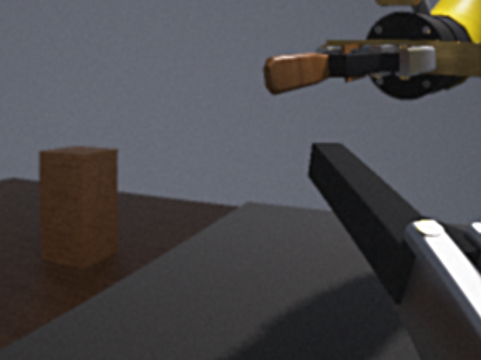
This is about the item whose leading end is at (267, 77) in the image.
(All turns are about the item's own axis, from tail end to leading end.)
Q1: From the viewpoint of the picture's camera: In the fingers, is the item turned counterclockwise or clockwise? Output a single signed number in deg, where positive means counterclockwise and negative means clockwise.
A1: 5
